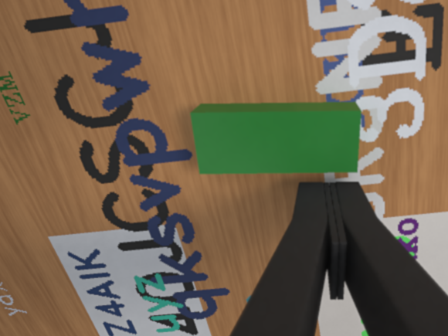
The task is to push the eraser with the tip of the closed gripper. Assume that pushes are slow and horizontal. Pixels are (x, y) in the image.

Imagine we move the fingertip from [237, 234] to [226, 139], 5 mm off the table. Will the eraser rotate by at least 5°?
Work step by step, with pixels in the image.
In the image, it goes mostly up.
The center of mass is at [278, 137].
The push's line passes left of the center of mass.
Pushing up, left of the center of mass, turns it clockwise.
Answer: Yes
